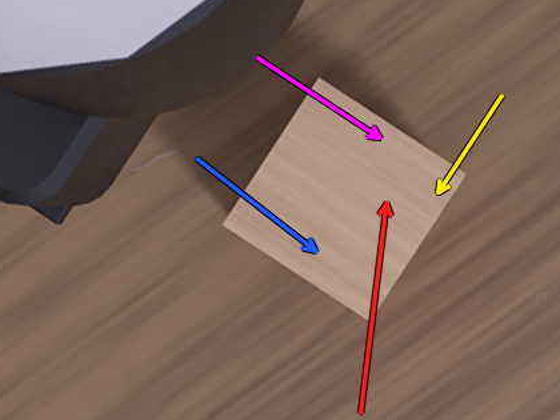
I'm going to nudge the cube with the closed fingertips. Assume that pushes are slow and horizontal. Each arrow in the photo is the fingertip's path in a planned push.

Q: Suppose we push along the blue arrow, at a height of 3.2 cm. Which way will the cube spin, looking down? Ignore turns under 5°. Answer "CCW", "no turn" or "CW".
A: CCW
